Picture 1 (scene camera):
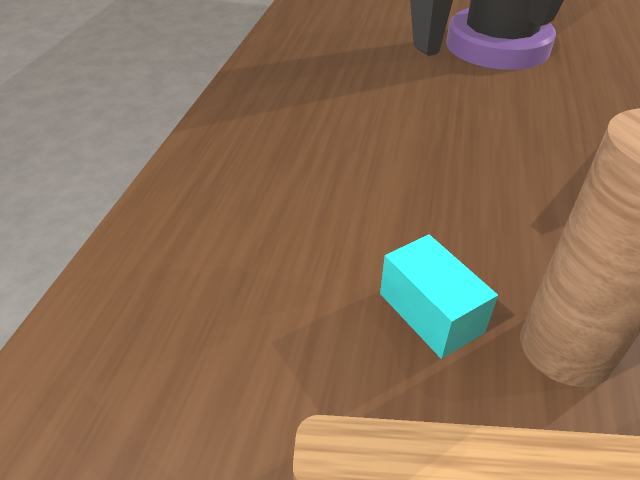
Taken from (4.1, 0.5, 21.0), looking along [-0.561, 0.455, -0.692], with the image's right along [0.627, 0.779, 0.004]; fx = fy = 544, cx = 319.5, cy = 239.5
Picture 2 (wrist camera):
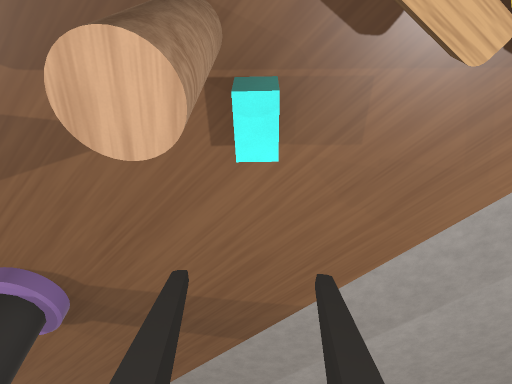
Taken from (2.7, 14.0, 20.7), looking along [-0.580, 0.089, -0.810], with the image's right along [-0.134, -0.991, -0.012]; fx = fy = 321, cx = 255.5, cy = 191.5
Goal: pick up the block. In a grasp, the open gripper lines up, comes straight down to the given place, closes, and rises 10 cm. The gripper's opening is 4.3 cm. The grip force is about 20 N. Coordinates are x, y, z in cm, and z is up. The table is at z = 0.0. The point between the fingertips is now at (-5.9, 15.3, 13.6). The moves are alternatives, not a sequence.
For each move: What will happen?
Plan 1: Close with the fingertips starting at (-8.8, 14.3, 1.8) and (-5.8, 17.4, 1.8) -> It slips out as the fingers close.
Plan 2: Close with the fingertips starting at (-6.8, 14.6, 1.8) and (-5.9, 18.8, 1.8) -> A finger hits the block on the way in.
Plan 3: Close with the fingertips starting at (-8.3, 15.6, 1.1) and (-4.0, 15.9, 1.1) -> A finger hits the block on the way in.
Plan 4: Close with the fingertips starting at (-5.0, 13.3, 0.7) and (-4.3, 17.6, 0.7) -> It's held firmly, and lifts cleanly.
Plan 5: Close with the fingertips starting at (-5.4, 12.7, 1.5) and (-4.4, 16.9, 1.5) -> It's held firmly, and lifts cleanly.
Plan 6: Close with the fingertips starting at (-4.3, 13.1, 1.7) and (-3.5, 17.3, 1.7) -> A finger hits the cylinder on the way in.
